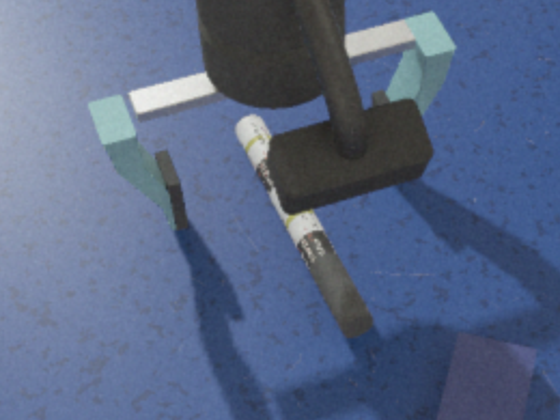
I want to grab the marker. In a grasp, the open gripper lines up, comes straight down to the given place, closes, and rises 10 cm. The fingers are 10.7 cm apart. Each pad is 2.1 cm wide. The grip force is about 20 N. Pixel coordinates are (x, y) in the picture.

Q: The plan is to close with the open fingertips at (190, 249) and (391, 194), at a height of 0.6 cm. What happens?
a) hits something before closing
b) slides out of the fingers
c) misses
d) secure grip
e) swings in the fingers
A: d
